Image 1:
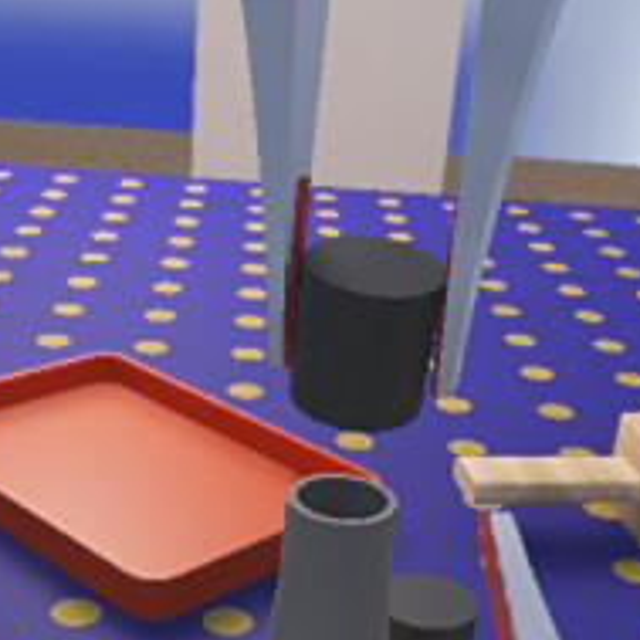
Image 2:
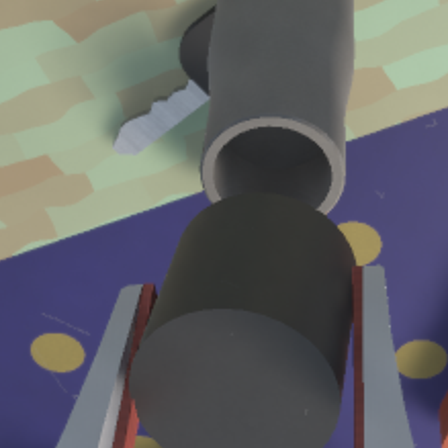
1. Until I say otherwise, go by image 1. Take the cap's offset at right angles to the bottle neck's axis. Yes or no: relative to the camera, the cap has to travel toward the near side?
Yes
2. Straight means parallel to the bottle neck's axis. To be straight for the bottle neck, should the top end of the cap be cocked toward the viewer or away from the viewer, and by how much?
Away from the viewer, 8°
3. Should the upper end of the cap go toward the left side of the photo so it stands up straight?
Yes
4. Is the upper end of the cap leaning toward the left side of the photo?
No
